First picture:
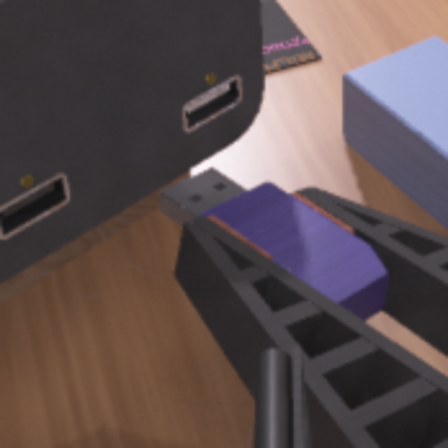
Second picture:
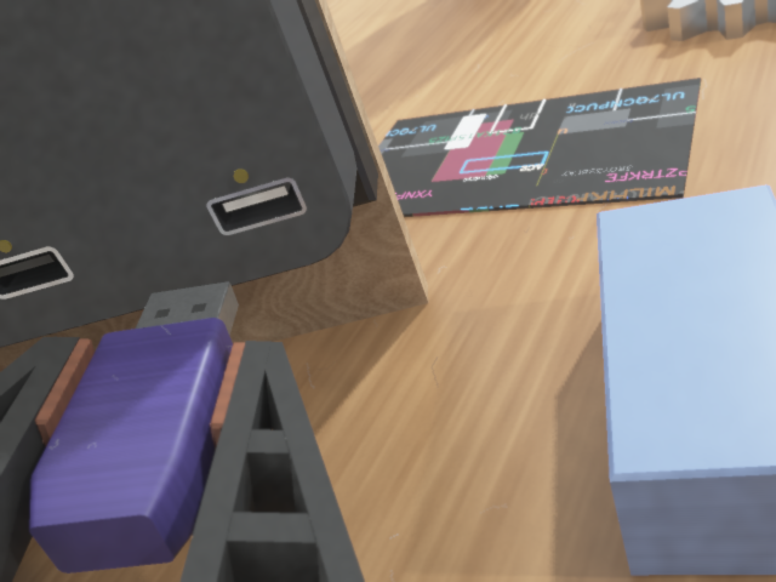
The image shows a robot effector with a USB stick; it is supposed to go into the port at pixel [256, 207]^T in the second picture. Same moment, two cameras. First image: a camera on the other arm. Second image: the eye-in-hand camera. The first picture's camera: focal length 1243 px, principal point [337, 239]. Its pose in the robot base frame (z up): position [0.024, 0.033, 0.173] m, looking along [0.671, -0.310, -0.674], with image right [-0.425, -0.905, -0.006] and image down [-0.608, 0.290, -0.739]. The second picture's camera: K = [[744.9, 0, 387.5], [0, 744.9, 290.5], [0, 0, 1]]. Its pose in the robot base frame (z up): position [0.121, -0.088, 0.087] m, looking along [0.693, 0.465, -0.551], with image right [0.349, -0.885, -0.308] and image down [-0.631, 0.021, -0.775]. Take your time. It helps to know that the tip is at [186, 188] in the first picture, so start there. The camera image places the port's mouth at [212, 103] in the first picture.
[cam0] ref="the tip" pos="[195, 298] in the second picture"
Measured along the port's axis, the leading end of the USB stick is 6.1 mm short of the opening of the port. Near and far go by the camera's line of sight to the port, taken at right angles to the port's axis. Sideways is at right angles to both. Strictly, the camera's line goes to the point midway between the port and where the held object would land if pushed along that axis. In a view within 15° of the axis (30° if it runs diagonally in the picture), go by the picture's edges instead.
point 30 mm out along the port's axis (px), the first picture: [334, 178]
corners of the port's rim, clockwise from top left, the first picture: [184, 107], [237, 77], [239, 99], [187, 130]
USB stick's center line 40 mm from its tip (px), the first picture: [352, 302]
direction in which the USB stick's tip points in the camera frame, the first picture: [-0.72, -0.47, 0.52]
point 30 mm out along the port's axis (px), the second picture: [213, 341]
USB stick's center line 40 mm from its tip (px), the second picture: [107, 532]
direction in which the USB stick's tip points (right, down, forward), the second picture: [0.01, -0.59, 0.81]
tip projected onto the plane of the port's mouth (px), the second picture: [204, 275]
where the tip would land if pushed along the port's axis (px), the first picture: [163, 172]

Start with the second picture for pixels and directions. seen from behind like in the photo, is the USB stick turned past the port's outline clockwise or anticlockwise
clockwise

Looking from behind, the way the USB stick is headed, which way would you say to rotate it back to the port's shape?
Counterclockwise.

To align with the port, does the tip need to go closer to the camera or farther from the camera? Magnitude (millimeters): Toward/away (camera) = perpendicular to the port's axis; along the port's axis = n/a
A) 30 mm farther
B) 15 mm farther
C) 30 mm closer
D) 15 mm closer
D

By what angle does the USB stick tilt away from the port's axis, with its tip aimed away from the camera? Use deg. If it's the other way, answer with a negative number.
0

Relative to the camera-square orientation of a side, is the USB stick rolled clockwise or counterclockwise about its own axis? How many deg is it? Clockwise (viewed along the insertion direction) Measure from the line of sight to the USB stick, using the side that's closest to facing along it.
counterclockwise, 35 deg

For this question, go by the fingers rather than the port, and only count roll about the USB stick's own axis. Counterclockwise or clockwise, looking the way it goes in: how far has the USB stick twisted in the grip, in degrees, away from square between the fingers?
counterclockwise, 12 degrees

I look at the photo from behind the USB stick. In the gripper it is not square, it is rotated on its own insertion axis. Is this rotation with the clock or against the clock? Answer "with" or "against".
against

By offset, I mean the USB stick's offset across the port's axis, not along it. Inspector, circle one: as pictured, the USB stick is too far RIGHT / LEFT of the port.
Left

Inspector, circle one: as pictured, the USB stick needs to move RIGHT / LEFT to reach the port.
Right

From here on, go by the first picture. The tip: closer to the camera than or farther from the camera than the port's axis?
closer

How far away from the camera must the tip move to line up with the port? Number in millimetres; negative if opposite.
+1
